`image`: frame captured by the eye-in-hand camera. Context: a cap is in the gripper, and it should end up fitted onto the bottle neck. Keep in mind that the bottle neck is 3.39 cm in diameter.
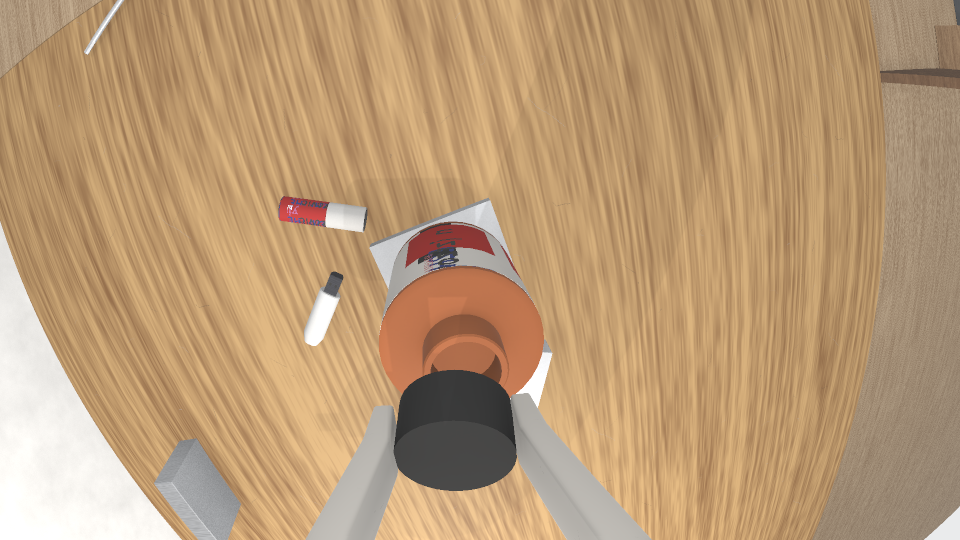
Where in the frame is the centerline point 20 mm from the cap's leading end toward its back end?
(455, 455)

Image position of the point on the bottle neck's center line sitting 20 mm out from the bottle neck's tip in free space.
(470, 403)

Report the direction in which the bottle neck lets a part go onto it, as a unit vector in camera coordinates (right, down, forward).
[-0.11, -0.33, 0.94]

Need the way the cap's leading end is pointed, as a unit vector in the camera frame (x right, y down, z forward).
[-0.03, -0.52, 0.85]

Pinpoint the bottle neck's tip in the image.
(466, 373)

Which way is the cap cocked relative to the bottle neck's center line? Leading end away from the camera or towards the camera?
Towards

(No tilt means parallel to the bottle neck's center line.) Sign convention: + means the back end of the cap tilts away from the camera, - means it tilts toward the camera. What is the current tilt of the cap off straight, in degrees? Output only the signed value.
+12

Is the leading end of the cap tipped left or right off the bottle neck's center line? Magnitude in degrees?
Right, 5 degrees

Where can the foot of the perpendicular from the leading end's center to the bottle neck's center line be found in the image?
(471, 408)

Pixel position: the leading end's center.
(455, 409)

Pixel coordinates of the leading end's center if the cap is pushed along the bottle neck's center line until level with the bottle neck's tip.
(451, 374)

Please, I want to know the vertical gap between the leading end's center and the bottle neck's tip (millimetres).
23.0 mm
